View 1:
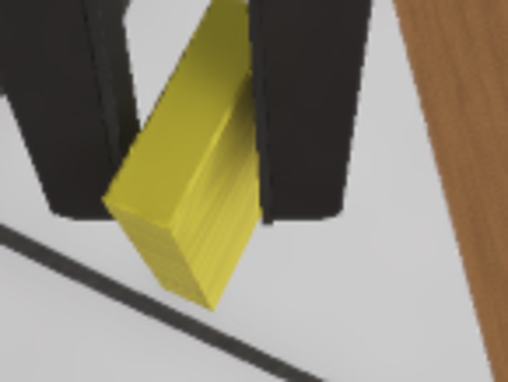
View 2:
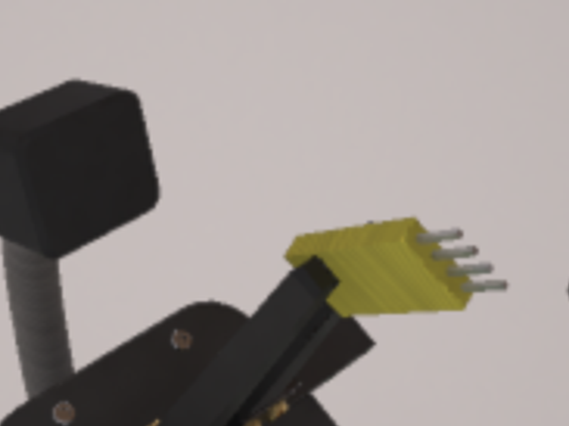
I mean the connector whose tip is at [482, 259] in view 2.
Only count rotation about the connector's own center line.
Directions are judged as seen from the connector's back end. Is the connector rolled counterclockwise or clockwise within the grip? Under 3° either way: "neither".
Clockwise
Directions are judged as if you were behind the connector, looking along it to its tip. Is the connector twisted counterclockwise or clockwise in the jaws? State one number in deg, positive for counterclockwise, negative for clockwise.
-24
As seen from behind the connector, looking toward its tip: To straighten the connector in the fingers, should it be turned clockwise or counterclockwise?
Counterclockwise
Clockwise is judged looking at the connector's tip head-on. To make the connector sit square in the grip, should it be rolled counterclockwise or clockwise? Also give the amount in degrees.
Clockwise, 24°
